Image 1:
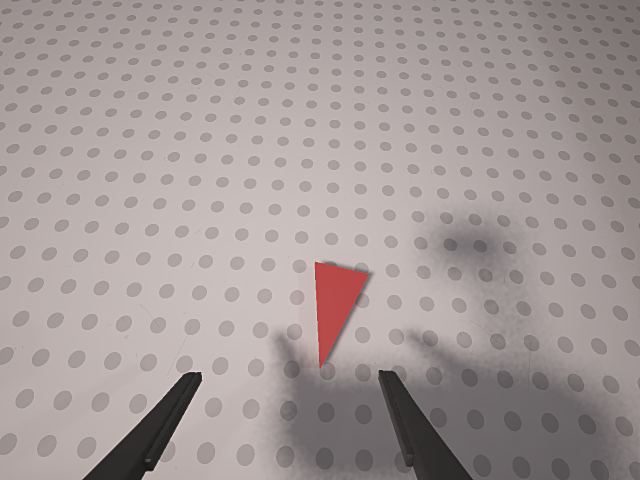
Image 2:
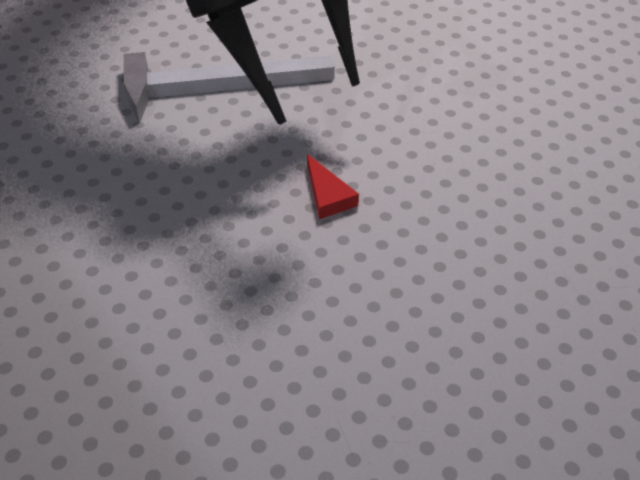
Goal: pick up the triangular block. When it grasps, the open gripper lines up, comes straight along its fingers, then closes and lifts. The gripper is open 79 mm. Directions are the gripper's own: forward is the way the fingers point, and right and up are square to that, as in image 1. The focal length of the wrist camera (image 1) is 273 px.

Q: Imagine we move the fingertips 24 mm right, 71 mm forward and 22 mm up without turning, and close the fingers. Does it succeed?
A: No

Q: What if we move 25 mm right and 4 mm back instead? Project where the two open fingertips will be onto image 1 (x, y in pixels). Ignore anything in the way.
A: [256, 382] and [436, 380]

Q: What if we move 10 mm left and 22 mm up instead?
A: [174, 331] and [358, 330]

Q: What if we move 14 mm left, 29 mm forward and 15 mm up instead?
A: [195, 313] and [342, 312]
